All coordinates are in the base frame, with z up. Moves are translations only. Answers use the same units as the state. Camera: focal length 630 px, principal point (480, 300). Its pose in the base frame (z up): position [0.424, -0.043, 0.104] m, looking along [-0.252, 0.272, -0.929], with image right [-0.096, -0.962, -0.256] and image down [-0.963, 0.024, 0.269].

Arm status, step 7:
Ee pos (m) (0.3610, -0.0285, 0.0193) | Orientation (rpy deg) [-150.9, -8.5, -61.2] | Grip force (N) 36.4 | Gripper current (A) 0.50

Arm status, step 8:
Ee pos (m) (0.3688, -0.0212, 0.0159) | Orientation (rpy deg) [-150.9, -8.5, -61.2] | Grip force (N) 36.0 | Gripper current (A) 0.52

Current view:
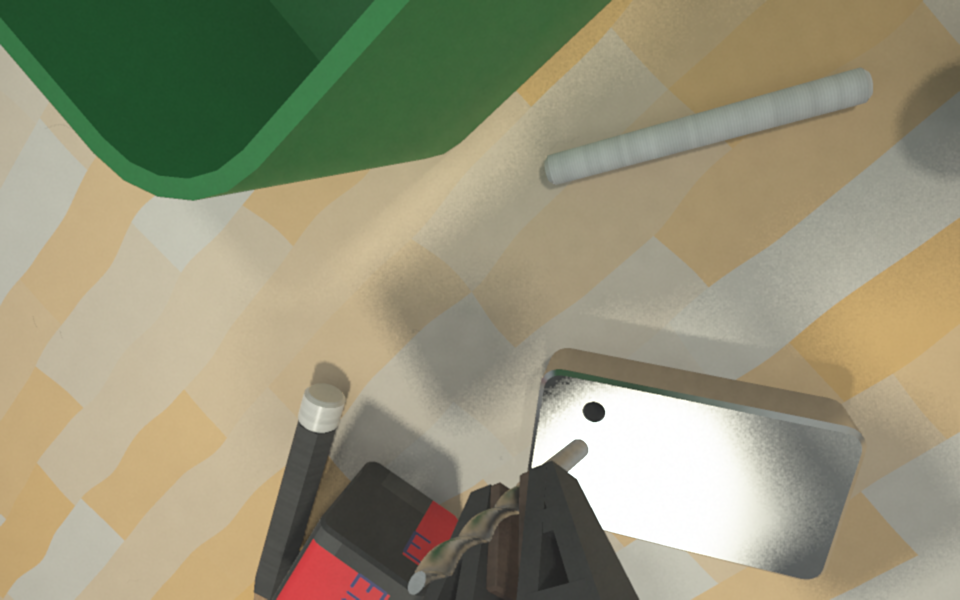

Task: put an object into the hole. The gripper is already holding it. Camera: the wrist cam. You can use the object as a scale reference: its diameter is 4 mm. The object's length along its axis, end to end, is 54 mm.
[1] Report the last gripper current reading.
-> 0.52 A
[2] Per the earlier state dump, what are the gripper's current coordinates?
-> (0.3688, -0.0212, 0.0159)
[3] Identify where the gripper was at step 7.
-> (0.3610, -0.0285, 0.0193)
